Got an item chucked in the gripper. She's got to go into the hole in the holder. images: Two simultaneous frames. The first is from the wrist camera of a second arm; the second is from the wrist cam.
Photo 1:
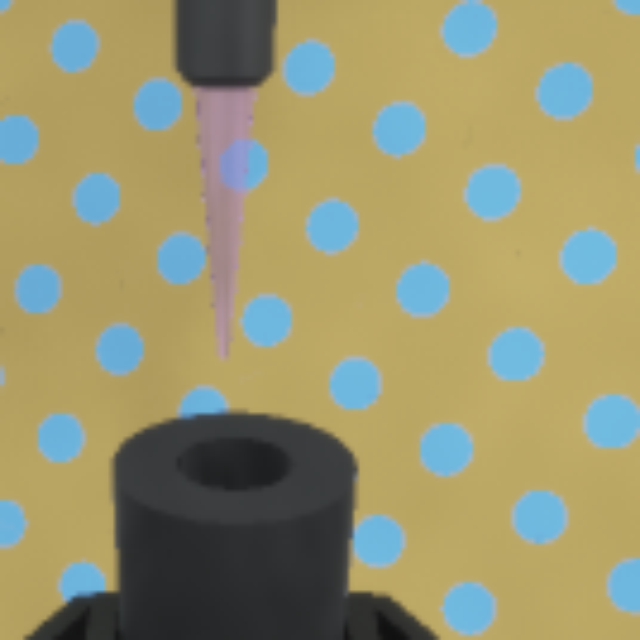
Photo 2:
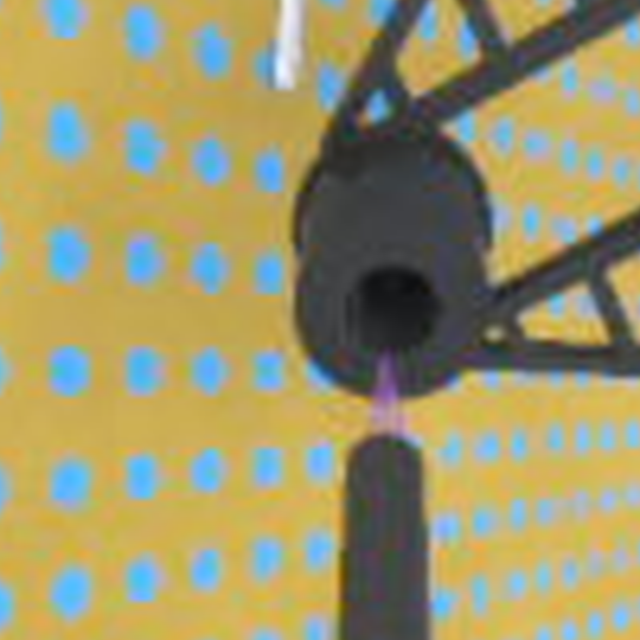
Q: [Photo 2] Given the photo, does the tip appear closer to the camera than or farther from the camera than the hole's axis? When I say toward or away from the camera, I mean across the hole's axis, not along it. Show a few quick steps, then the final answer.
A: Photo 2: tip at (384, 362), hole at (392, 311)
Photo 1: tip at (223, 356), hole at (234, 462)
Let g be the gap along the axis, d the offset away from photo 2's camera, and s the offset to the right in photo 2
s ≈ -0.9 mm
In photo 2 it looks 5.8 mm out along the axis: 0.4 g + 0.92 d + 0.01 s = 5.8
In photo 1 it looks 10.0 mm out along the axis: 0.9 g + 0.2 d - 0.4 s = 10.0
Solving: g = 10.3 mm, d = 1.8 mm
Answer: farther
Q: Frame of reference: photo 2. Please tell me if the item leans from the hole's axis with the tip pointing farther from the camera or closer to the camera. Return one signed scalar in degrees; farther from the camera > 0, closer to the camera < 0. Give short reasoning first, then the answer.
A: If it were straight, the item would be seen about 25° from end-on
It's seen about 25° from end-on
Its tail end leans 25 - 25 = 0°
Answer: 0
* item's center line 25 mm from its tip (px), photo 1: (224, 68)
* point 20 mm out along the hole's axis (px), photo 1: (237, 260)
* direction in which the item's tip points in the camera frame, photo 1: [-0.01, 0.84, 0.54]
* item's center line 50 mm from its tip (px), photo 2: (384, 607)
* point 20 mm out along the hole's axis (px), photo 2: (393, 385)
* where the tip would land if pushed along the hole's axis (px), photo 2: (385, 325)
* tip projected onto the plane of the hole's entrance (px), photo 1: (222, 455)
